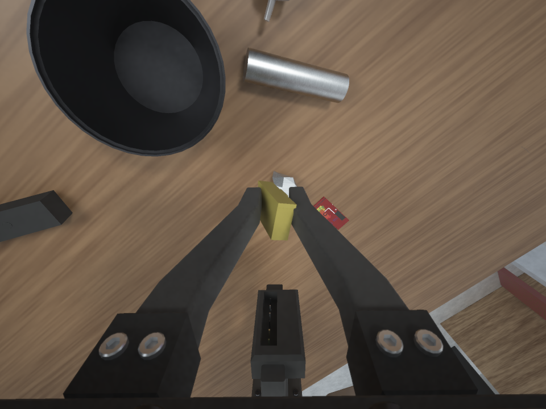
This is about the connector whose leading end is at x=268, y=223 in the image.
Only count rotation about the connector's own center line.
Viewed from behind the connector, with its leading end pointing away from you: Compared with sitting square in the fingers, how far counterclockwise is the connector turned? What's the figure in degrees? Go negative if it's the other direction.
+18

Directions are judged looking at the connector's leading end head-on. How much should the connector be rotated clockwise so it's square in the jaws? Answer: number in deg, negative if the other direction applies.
-18

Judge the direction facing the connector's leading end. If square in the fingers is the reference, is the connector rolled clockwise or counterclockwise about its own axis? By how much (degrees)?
clockwise, 18°

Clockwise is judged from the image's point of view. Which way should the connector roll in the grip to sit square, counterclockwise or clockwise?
clockwise
